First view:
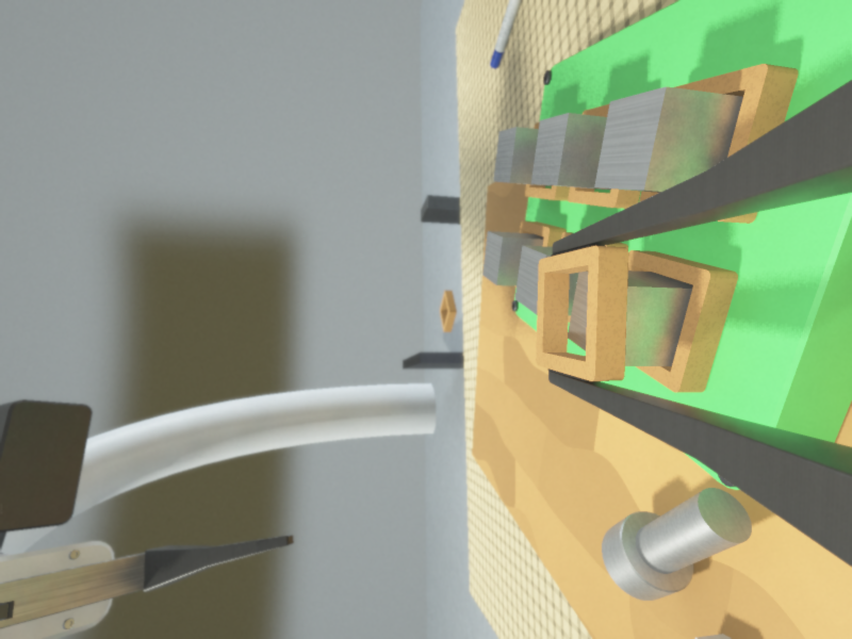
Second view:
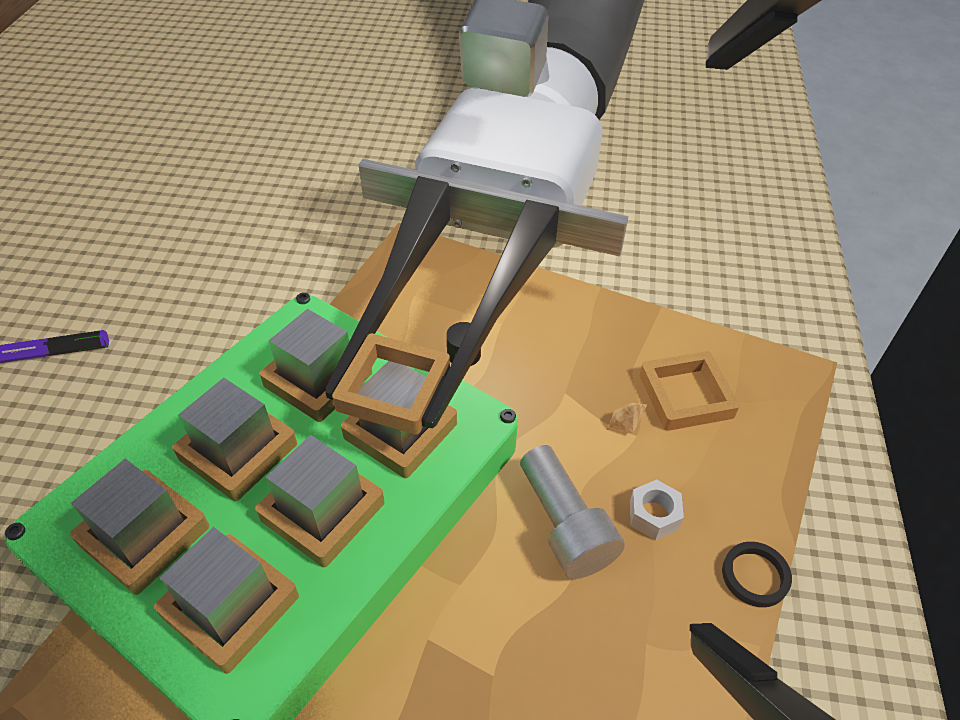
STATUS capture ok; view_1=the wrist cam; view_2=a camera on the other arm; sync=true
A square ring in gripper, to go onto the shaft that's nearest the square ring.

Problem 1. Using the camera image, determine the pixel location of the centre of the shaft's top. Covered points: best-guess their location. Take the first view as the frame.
(592, 314)
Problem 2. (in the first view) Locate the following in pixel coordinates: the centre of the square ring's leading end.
(590, 313)
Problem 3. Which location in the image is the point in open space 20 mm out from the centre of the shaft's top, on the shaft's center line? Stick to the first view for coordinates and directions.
(526, 313)
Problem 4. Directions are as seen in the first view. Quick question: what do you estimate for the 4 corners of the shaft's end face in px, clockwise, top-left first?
(579, 268), (623, 286), (605, 366), (566, 337)
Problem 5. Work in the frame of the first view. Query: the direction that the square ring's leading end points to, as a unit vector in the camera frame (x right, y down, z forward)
[0.98, 0.02, 0.19]
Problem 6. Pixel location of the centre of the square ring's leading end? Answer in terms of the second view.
(393, 389)
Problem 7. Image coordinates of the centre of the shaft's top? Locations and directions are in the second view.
(395, 388)
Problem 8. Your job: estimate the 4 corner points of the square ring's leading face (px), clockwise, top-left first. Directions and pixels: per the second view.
(371, 346), (451, 368), (418, 436), (333, 411)
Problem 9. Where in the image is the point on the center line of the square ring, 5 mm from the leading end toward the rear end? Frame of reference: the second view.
(392, 381)
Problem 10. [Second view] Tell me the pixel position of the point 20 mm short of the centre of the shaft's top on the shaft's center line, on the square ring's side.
(391, 353)
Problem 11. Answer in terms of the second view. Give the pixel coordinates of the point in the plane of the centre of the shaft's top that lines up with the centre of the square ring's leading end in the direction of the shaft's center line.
(393, 389)
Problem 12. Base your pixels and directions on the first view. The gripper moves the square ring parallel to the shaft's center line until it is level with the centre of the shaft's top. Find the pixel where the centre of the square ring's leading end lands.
(590, 313)
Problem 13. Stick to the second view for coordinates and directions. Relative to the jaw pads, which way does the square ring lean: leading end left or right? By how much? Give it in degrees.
0°
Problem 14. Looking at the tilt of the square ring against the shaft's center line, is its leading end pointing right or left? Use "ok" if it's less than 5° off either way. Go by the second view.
ok
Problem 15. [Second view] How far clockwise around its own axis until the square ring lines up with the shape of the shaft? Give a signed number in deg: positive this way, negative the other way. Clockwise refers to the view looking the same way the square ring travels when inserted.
17
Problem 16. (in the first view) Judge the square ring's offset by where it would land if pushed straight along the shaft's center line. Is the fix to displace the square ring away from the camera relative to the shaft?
No
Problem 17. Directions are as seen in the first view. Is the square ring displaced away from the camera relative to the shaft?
Yes
